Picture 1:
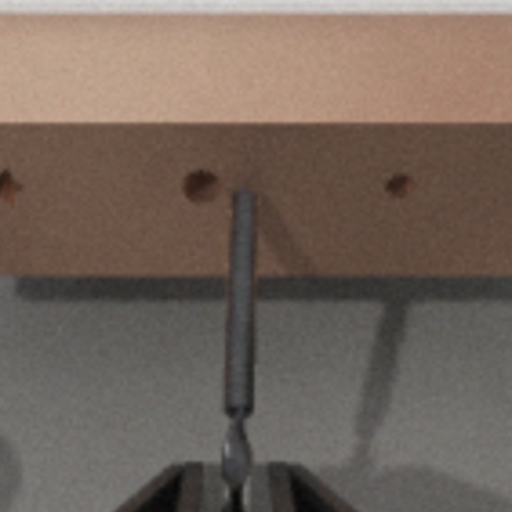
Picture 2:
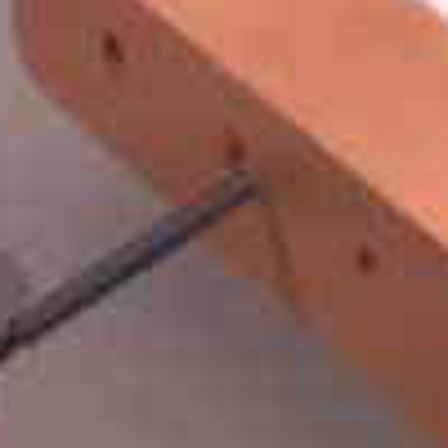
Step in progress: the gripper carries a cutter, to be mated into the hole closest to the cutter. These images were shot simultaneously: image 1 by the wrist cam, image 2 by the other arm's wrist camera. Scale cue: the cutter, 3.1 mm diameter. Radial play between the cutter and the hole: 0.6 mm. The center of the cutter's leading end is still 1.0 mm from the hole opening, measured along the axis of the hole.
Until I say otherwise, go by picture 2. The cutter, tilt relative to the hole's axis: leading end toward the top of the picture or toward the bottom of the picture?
Up
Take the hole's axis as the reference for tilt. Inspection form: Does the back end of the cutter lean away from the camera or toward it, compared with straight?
The back end leans 13.8° away from the camera.
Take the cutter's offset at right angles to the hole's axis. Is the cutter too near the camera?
Yes
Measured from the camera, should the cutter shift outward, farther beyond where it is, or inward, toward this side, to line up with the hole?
Outward
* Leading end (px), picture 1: [244, 195]
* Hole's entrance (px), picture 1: [201, 187]
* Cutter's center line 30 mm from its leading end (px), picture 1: [237, 450]
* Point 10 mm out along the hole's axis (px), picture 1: [199, 243]
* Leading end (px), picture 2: [250, 180]
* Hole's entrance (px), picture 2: [231, 150]
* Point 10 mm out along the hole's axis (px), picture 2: [140, 179]
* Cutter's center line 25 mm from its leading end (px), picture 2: [25, 328]
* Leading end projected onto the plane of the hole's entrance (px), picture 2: [259, 177]
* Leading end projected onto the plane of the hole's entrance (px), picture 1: [244, 190]
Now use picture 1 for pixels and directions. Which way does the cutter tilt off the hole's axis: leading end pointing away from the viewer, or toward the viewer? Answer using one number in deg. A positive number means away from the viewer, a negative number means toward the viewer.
-20.2
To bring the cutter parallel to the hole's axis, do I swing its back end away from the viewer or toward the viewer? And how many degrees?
Toward, 20.2°
